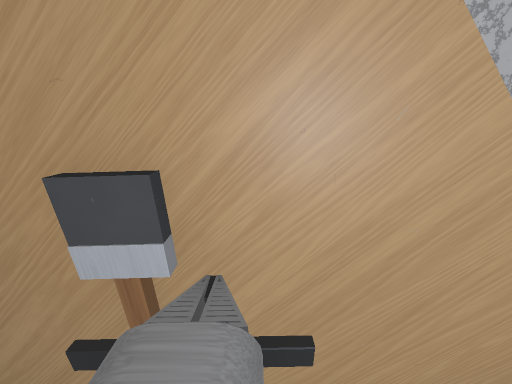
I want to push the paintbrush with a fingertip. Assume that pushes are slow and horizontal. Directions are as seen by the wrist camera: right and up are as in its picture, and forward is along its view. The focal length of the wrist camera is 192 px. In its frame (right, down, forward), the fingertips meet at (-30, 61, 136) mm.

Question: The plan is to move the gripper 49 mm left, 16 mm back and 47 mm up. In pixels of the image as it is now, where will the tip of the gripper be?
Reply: (130, 213)

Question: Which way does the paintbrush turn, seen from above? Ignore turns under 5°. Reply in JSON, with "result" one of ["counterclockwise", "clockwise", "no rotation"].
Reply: {"result": "counterclockwise"}
